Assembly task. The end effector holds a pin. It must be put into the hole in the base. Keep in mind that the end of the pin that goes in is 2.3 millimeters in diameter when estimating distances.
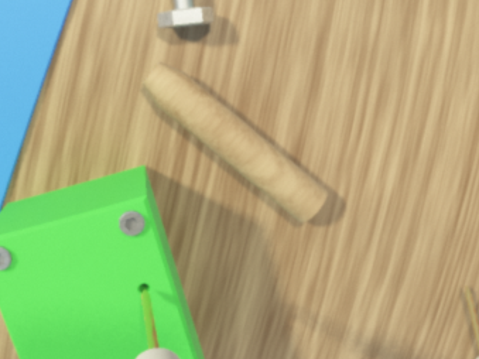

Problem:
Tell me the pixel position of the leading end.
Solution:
(144, 289)
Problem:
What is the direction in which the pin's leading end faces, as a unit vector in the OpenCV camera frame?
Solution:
[-0.06, -0.08, 0.99]
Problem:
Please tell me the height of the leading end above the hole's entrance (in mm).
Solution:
3 mm
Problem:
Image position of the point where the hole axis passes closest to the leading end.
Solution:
(144, 293)
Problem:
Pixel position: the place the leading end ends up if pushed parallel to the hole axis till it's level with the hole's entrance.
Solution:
(144, 285)
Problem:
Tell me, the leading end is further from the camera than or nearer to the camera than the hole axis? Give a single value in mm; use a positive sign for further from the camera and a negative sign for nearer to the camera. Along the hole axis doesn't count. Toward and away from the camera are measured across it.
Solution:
-1
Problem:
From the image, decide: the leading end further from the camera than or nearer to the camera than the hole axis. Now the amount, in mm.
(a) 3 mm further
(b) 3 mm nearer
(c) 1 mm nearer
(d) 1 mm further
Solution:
c
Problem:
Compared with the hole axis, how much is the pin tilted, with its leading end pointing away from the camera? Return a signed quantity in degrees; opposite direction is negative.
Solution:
-5
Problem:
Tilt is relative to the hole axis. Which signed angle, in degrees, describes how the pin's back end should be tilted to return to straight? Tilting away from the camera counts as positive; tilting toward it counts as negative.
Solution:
-5°
